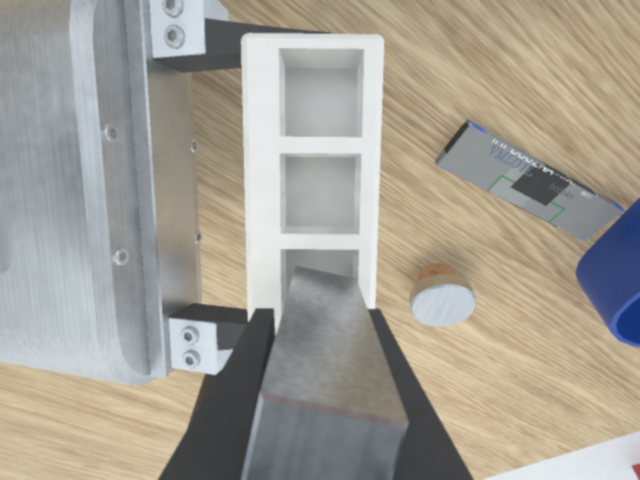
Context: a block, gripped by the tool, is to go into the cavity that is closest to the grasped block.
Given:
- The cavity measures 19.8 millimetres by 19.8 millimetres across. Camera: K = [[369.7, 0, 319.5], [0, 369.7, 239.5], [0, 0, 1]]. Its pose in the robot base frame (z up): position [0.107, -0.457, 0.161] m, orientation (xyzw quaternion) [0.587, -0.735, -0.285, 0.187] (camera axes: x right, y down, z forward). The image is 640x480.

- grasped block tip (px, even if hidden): (319, 300)
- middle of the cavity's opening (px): (319, 287)
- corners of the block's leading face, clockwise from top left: (297, 267), (353, 279), (340, 332), (285, 321)
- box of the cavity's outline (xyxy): [280, 248, 359, 324]
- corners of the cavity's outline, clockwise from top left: (280, 248), (359, 249), (357, 324), (281, 323)
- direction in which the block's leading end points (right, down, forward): [0.00, -0.16, 0.99]
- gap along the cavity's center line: 2.2 mm
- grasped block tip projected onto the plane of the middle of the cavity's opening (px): (319, 297)
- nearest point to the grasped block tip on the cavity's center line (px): (319, 289)
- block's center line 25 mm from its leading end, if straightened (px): (319, 344)

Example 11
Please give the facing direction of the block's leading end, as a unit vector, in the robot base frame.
[-0.48, 0.17, -0.86]

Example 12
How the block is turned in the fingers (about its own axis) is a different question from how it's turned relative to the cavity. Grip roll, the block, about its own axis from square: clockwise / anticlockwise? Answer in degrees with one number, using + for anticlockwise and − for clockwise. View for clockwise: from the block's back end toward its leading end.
-12

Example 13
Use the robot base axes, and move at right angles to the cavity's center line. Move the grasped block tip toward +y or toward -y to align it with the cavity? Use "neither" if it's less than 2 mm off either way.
neither

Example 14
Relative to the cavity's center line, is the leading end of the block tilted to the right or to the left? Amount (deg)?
0°

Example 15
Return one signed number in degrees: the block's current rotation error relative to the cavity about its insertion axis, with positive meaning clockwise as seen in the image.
12

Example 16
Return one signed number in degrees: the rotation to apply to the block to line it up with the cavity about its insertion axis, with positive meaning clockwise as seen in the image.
-12
